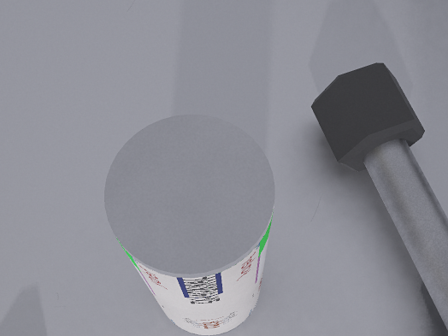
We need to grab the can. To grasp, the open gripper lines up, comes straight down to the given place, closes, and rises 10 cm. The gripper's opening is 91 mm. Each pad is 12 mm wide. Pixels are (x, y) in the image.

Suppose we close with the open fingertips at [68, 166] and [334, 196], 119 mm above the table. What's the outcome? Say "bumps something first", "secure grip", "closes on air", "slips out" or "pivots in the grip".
secure grip
